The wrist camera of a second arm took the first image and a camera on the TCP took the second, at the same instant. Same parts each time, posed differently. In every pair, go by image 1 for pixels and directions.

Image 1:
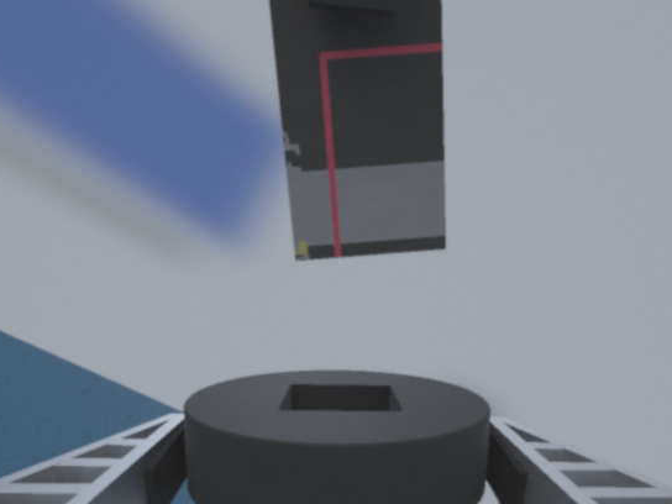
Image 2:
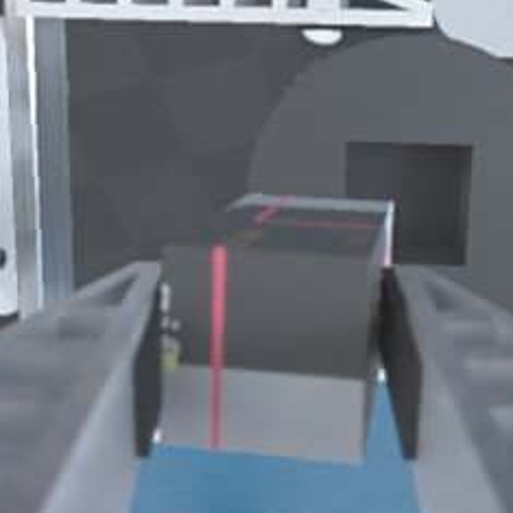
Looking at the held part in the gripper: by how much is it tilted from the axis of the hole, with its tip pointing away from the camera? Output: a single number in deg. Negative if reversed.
6

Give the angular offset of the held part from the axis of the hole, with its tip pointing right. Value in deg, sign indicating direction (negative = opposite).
5
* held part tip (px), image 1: [366, 252]
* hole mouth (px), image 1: [340, 396]
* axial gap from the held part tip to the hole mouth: 31 mm

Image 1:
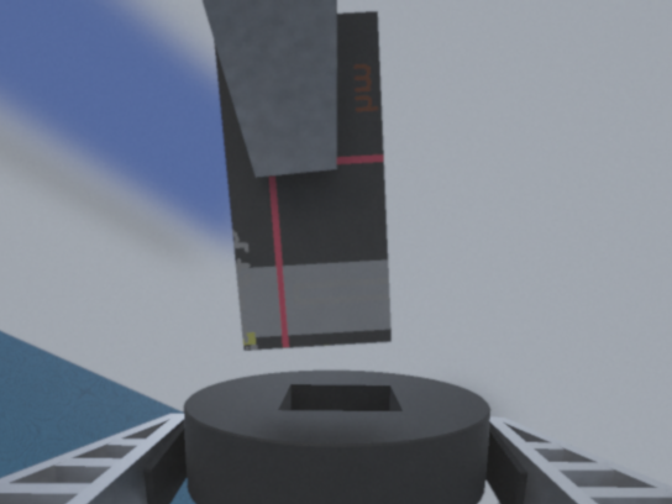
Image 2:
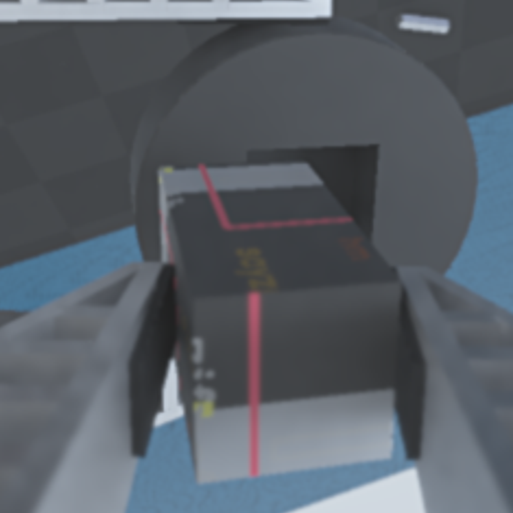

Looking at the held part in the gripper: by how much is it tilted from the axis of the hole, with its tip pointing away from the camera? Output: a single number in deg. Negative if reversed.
0

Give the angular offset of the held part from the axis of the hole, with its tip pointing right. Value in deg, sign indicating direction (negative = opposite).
4
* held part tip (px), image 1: [320, 338]
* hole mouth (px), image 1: [340, 396]
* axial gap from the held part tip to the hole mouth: 15 mm

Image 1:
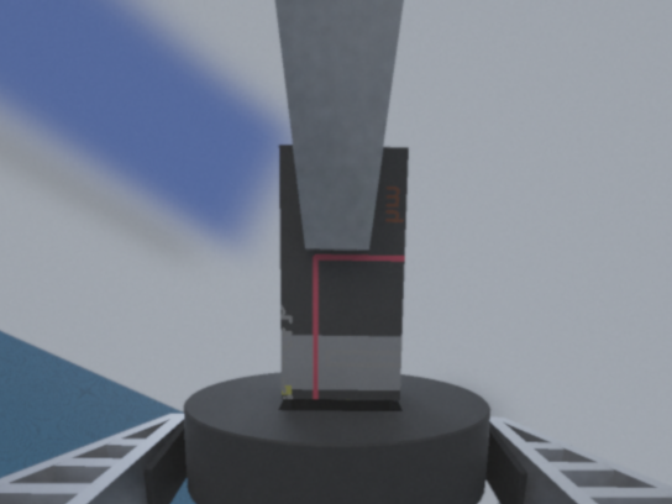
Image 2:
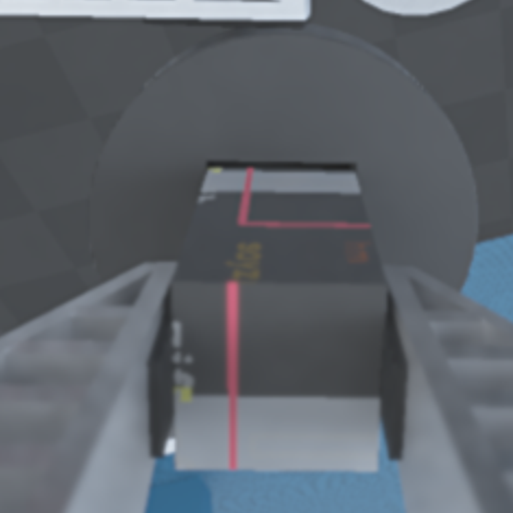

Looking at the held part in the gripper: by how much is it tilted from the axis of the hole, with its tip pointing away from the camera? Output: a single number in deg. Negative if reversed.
0

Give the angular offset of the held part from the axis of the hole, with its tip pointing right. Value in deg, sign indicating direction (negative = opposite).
0
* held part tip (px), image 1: [340, 387]
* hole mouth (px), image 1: [340, 396]
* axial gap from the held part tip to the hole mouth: 2 mm

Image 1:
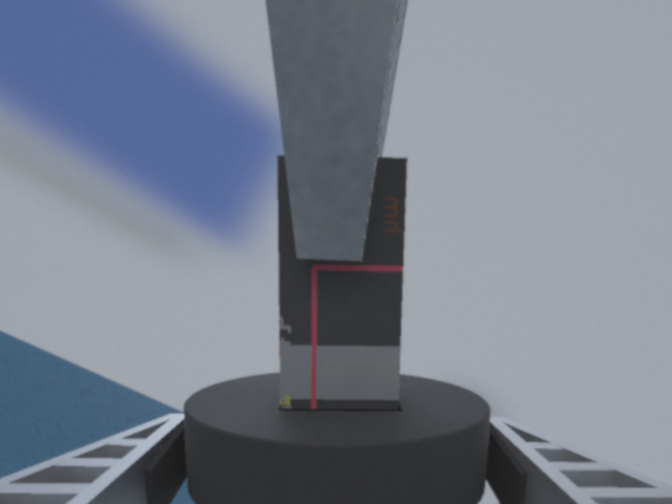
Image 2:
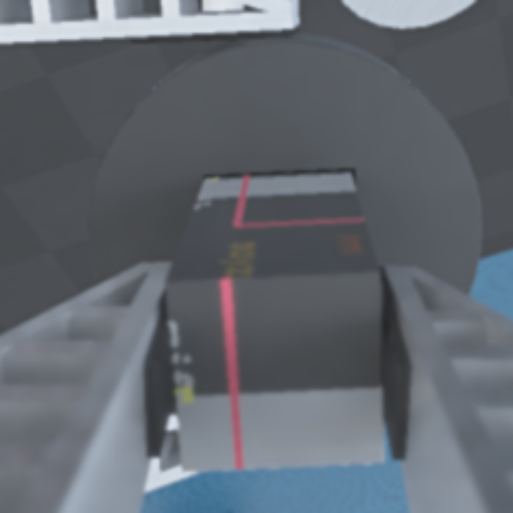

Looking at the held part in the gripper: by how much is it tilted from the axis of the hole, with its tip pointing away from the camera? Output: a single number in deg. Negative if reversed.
0

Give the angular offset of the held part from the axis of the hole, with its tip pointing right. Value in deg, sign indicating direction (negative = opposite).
0
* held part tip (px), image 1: [339, 395]
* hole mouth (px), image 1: [340, 396]
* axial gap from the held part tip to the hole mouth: 0 mm

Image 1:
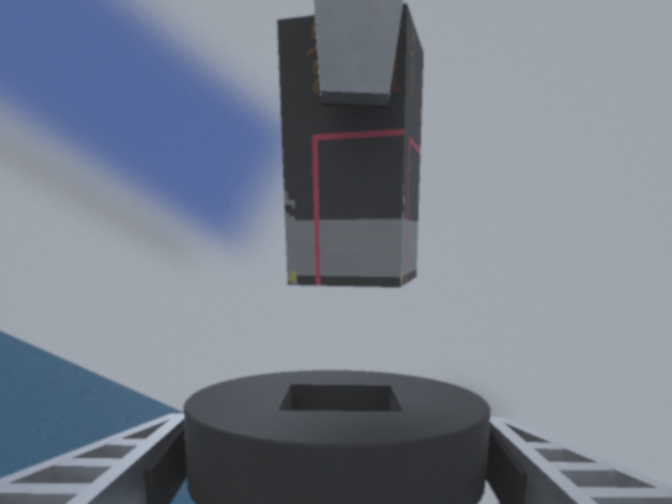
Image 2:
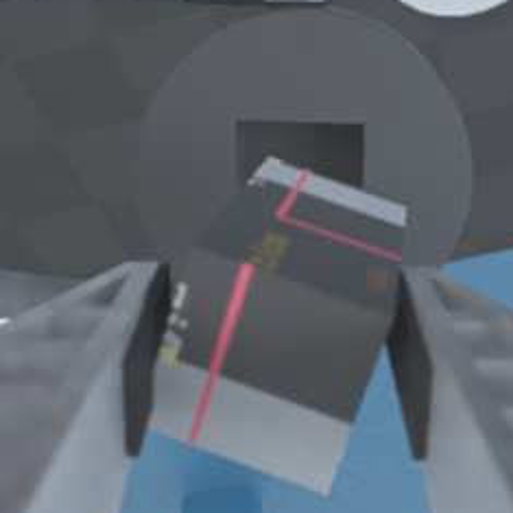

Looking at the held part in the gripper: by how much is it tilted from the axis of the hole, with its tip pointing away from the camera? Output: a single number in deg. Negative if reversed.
5

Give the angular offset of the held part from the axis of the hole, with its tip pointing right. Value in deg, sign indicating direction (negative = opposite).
1
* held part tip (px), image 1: [356, 281]
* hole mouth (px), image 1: [340, 396]
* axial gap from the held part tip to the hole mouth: 26 mm
